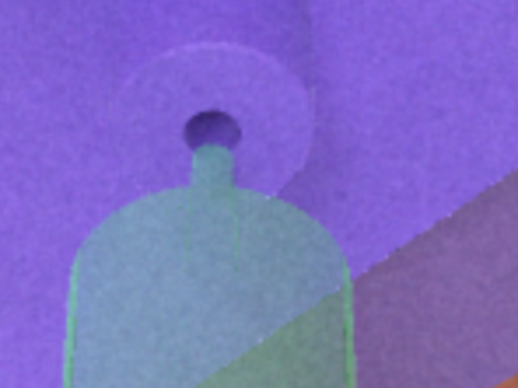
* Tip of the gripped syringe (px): (212, 160)
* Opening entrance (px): (212, 133)
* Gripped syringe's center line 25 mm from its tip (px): (209, 371)
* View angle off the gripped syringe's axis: 41.2°
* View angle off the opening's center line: 39.6°
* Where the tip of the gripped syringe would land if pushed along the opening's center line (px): (212, 144)
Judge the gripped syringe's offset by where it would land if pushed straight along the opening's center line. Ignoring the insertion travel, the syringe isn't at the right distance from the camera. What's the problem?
It's too far from the camera.
